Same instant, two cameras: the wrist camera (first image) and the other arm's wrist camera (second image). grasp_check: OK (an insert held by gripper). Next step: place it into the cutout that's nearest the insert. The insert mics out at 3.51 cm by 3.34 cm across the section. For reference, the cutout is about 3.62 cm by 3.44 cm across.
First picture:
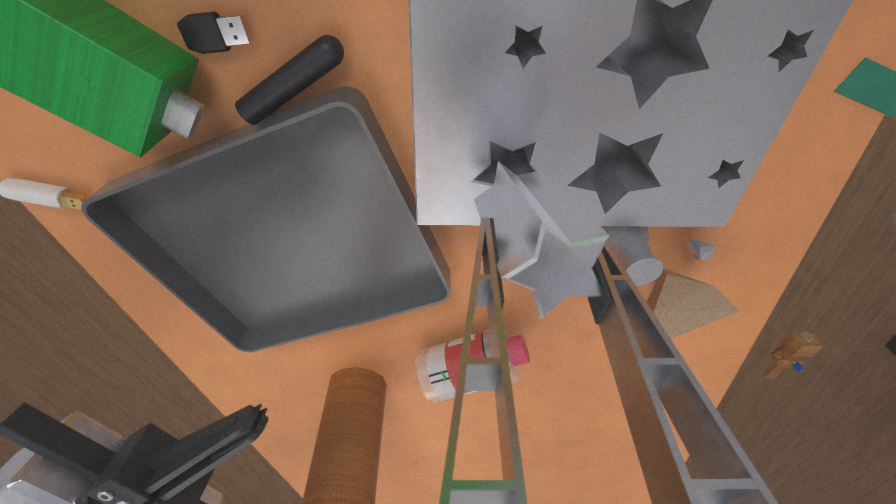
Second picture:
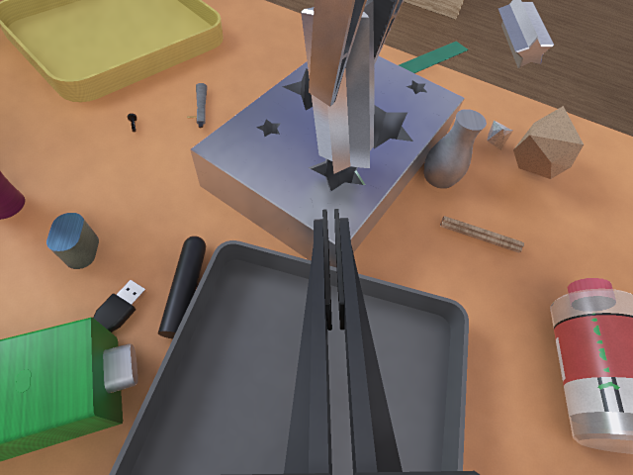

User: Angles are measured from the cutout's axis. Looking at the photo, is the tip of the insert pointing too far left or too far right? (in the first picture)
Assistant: It's pointing too far left.
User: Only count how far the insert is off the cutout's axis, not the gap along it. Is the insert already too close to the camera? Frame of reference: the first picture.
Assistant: No
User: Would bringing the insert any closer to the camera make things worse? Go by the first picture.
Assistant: No
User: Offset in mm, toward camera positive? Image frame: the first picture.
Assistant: -4.0 mm
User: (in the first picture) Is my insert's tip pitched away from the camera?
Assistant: Yes.
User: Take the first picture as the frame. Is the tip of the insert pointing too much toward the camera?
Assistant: No
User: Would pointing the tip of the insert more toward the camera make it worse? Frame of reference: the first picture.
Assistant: No
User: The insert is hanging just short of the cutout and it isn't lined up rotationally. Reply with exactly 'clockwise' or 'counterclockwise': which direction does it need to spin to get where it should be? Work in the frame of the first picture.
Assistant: counterclockwise
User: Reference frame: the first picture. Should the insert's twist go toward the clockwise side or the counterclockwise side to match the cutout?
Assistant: counterclockwise
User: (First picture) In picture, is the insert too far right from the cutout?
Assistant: No
